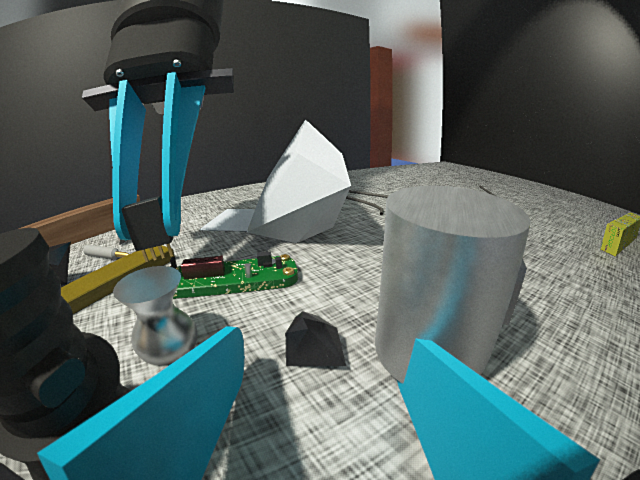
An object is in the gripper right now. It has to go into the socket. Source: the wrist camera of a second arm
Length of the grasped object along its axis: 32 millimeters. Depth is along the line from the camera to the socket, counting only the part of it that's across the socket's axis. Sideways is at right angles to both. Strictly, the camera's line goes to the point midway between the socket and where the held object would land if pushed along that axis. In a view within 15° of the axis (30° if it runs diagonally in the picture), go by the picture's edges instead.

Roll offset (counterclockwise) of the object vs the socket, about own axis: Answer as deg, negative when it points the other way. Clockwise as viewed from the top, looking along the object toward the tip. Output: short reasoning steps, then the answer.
Across its tip, its midline runs from (146, 261) to (173, 255)
Matched to the socket, that would run from (146, 261) to (173, 255)
So it's rolled about 0°
Answer: 0
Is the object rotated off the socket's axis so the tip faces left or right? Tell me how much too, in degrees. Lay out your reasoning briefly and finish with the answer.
Tip at (159, 258)
30 mm back along its center line: (141, 205)
If it were straight, that would be at (148, 204)
The difference has a component of 6.8 px left
At about 1.9 px/mm, that's 6.8 / 1.9 = 3.6 mm
Its top leans asin(3.6 / 30) = 7° that way, so its tip points right
Answer: 7 degrees right
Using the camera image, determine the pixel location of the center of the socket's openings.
(201, 260)
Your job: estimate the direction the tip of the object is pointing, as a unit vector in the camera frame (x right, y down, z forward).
[0.14, 0.90, 0.41]
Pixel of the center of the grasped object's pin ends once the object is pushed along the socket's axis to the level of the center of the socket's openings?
(161, 267)
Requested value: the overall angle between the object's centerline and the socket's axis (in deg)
7
